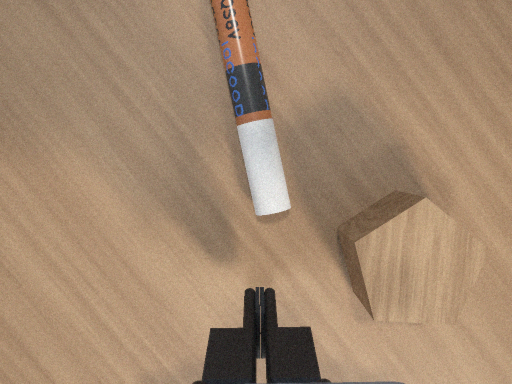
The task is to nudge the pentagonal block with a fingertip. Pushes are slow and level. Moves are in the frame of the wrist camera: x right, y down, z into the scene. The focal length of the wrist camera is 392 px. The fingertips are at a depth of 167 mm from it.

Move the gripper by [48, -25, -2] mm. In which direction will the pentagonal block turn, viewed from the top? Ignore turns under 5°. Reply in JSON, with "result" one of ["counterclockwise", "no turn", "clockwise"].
{"result": "clockwise"}

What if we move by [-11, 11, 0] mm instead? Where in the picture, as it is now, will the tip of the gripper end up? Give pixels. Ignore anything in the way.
[233, 334]

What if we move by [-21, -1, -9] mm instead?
[208, 313]

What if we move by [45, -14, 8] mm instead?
[360, 272]

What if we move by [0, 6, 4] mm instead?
[259, 320]
